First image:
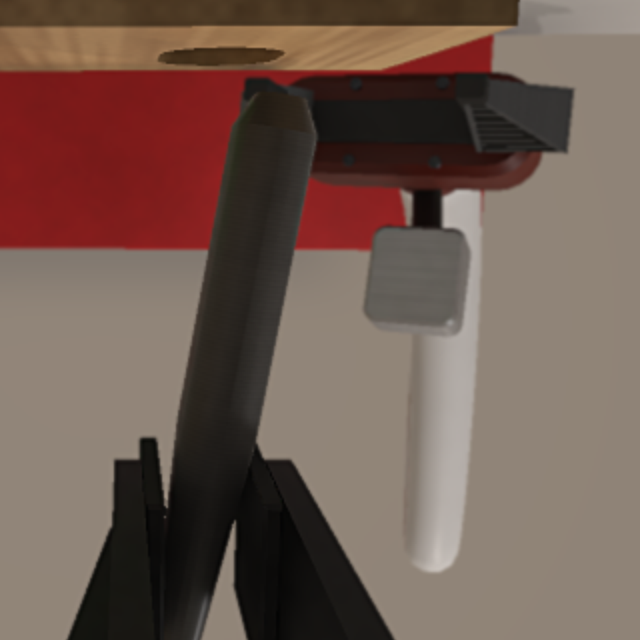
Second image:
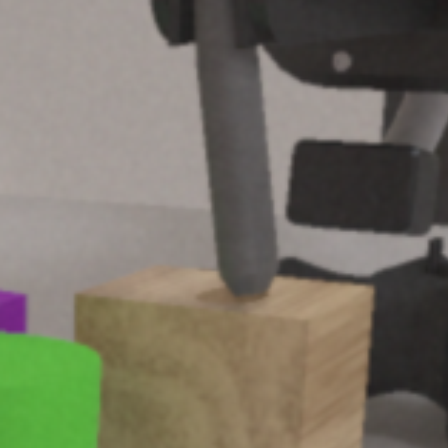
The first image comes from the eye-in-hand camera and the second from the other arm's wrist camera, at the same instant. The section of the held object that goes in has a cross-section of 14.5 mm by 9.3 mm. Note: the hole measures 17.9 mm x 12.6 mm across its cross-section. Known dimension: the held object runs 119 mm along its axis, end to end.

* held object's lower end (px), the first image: [279, 97]
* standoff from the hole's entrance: 3 mm
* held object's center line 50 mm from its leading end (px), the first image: [201, 502]
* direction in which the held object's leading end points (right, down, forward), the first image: [0.17, -0.97, -0.15]
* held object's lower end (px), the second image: [251, 292]
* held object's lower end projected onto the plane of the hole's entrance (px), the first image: [280, 67]
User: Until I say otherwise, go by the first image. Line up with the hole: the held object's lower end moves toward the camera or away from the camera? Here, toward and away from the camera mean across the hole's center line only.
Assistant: toward
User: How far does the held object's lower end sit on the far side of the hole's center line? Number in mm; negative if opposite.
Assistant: 13
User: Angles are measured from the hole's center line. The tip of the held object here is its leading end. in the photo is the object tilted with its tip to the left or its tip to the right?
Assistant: right
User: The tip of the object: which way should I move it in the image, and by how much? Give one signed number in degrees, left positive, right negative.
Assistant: 9°
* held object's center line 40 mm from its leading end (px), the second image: [228, 66]
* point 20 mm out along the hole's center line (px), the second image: [237, 190]
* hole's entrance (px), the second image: [232, 295]
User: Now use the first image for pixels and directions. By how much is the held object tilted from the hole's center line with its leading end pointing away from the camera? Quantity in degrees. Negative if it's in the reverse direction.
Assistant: 2
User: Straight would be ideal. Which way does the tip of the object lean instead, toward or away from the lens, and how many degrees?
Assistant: Away from the lens, 2°
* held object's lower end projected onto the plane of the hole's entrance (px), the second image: [250, 310]
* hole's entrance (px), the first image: [219, 57]
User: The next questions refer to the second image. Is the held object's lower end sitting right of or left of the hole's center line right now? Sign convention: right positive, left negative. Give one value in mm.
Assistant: 4
